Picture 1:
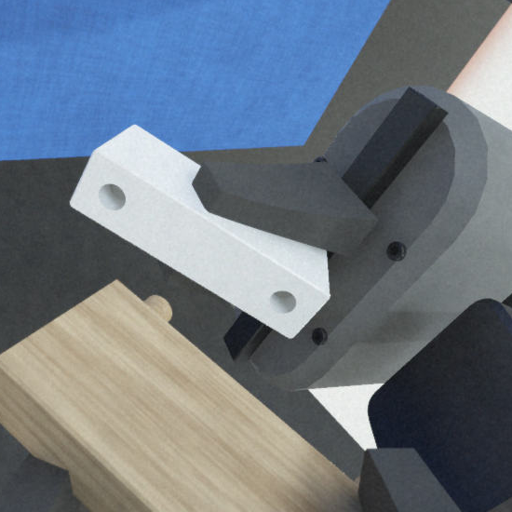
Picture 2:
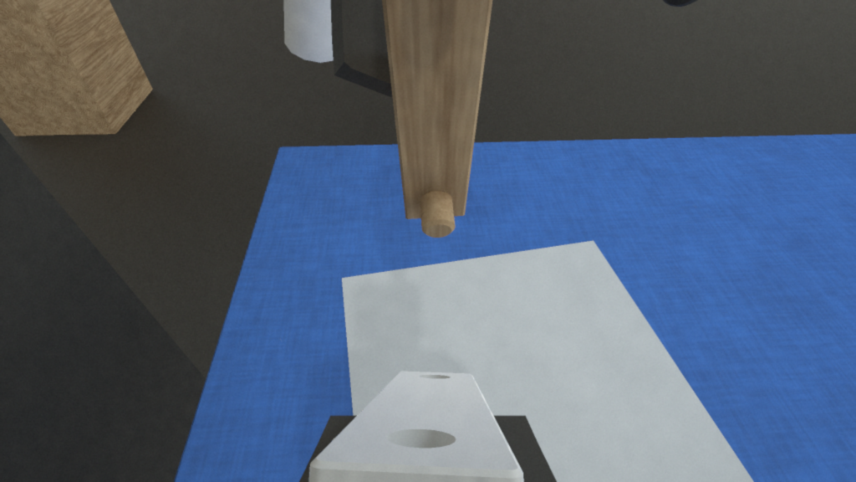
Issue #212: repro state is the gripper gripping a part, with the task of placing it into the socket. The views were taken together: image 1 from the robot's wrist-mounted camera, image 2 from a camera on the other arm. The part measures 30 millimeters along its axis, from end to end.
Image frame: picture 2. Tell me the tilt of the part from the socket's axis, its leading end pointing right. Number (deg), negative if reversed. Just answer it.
6
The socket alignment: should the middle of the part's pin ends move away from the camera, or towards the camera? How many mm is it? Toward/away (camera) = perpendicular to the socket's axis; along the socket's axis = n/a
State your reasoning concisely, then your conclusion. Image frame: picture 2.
Picture 2: leading end at (441, 132), socket at (430, 395)
Picture 1: leading end at (261, 392), socket at (199, 251)
Let g be the gap along the axis, d the offset away from picture 2's camera, and s the offset to the right in picture 2
s ≈ 0.5 mm
In picture 2 it looks 28.0 mm out along the axis: 0.99 g + 0.16 d = 28.0
In picture 1 it looks 19.4 mm across the axis (right is positive): -0.99 d + 0.12 s = 19.4
Solving: g = 31.4 mm, d = -19.5 mm
Answer: 19.5 mm away
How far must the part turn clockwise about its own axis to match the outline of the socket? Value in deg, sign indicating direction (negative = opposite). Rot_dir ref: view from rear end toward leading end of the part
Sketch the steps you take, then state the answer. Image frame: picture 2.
Across its leading end, its midline runs from (418, 133) to (464, 130)
Matched to the socket, that would run from (418, 134) to (464, 130)
So it's rolled about 2° counterclockwise
Answer: 2
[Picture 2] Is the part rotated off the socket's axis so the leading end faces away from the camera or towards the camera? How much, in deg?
17° towards
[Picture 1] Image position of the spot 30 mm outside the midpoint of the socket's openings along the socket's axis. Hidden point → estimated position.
(162, 333)
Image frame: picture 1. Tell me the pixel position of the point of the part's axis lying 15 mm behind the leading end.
(220, 458)
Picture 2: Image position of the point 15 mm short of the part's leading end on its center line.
(432, 45)
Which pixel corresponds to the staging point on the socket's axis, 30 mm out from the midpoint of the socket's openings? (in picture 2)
(436, 196)
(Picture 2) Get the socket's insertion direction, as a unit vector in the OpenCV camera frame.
[-0.03, 0.98, -0.20]
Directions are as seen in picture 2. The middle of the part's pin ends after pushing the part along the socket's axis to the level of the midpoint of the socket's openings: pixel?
(433, 429)
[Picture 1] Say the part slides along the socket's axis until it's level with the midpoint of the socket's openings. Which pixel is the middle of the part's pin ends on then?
(273, 292)
